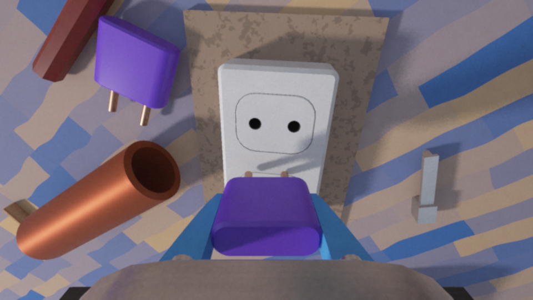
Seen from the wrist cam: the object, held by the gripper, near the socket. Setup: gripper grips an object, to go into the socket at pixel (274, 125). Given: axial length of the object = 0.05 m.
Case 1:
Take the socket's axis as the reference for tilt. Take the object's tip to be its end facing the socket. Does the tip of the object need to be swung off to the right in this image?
Yes.
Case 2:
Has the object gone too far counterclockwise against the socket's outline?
Yes
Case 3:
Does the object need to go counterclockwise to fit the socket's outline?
No
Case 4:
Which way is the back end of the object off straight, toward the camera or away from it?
Toward the camera, by 8°.
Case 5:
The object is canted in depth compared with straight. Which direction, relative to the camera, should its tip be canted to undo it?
Toward the camera
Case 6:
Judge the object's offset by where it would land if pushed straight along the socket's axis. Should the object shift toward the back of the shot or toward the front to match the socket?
Toward the front
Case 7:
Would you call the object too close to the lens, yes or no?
No
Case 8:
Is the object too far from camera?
Yes
